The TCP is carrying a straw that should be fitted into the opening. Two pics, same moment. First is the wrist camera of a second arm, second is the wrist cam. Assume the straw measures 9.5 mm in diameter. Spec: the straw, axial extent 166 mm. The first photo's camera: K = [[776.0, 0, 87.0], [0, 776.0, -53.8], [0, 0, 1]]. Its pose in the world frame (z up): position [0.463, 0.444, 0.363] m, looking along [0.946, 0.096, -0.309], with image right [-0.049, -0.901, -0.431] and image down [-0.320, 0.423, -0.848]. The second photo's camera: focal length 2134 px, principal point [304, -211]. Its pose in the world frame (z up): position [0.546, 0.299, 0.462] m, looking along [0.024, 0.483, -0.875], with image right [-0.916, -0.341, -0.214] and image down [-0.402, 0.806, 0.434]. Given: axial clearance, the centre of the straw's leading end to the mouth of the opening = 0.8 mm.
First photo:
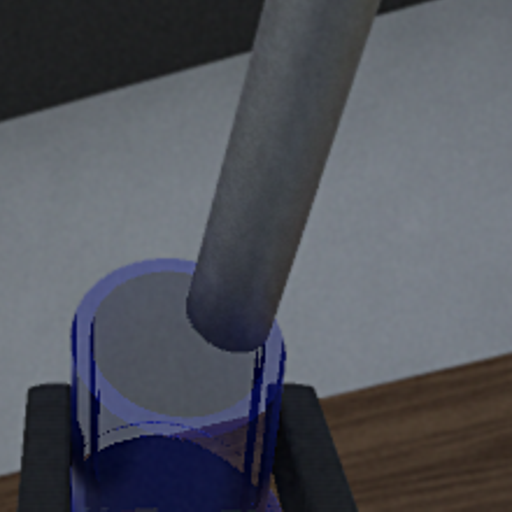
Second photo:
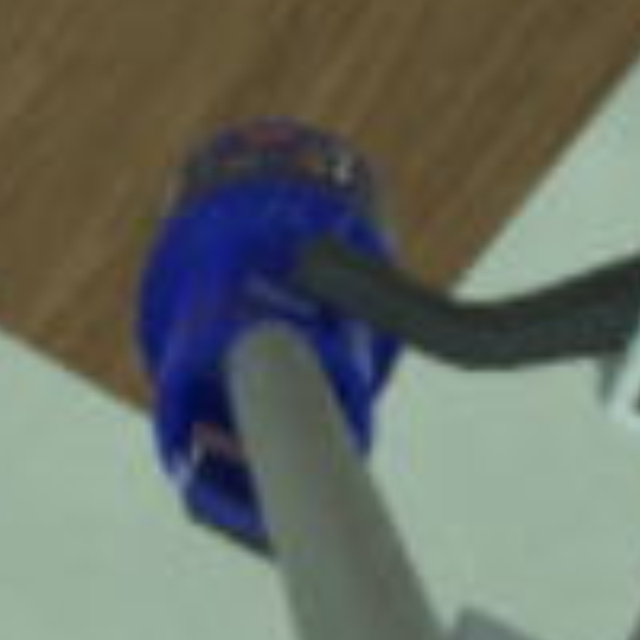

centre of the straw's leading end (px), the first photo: [228, 314]
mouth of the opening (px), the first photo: [176, 336]
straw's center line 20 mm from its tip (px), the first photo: [269, 174]
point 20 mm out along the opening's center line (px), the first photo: [185, 186]
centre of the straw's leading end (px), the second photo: [270, 367]
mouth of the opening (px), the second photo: [264, 424]
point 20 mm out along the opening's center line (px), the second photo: [260, 499]
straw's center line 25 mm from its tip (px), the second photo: [293, 431]
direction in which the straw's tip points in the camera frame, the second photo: [-0.10, 0.04, 0.99]
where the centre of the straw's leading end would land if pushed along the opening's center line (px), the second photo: [270, 365]
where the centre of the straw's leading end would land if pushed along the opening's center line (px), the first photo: [227, 320]
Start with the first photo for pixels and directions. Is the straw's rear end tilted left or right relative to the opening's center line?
right
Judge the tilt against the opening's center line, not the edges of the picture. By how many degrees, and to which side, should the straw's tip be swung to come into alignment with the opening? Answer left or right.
8 degrees, right
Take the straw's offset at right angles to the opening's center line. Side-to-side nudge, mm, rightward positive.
-5.4 mm
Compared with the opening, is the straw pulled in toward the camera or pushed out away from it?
Pushed out
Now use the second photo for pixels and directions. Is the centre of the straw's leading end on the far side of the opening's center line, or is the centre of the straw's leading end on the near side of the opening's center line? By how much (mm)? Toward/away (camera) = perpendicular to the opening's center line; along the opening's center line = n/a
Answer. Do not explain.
near side, 6.3 mm
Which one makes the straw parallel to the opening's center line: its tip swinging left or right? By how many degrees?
right, 6°
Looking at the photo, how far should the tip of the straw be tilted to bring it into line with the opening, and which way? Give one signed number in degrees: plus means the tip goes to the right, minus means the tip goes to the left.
6°
